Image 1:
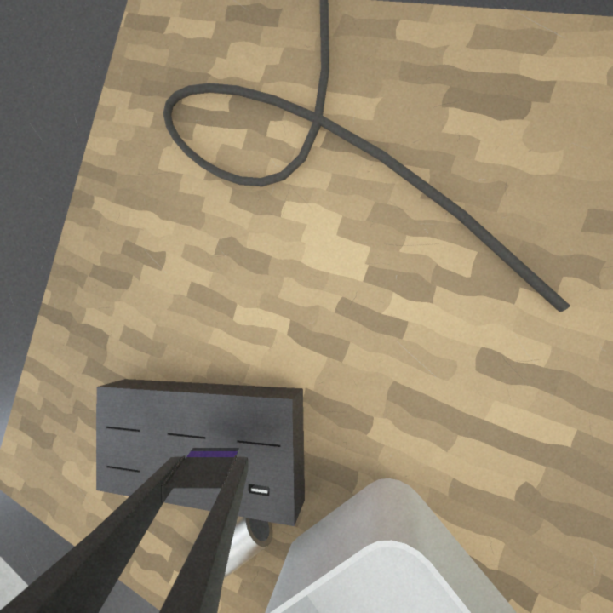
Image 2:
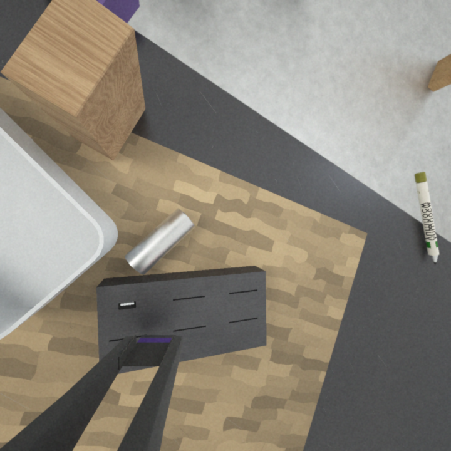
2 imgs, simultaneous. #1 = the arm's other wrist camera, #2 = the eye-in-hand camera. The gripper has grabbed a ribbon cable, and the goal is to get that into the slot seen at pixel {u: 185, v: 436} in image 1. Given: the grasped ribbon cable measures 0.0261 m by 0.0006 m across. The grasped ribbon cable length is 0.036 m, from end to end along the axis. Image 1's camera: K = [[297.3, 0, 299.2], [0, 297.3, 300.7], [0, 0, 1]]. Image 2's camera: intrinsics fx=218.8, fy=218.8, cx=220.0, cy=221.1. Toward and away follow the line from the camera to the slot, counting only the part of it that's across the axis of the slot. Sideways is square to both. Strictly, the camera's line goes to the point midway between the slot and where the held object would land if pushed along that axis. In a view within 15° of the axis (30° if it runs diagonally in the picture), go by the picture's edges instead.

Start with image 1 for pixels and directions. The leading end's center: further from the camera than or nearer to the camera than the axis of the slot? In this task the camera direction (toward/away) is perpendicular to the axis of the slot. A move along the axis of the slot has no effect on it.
Nearer
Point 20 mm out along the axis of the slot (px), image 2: [193, 342]
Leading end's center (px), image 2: [159, 335]

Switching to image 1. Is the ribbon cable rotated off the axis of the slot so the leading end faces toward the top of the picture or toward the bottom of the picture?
Up

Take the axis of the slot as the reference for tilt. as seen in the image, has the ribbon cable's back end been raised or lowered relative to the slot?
it's been lowered.
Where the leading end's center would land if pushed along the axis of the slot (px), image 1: [221, 443]
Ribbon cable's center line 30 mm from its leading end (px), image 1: [198, 480]

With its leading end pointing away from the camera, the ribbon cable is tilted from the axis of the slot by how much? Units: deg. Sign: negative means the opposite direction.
11

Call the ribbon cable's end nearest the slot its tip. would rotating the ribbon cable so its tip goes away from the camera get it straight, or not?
no
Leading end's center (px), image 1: [216, 448]
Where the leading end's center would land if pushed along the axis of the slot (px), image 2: [159, 331]
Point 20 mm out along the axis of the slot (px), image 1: [162, 451]
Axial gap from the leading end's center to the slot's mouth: 6 mm
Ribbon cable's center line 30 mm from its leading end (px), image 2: [145, 360]

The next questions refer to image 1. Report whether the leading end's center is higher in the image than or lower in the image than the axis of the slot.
Lower
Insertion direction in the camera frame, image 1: [0.26, 0.03, 0.96]
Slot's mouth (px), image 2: [189, 328]
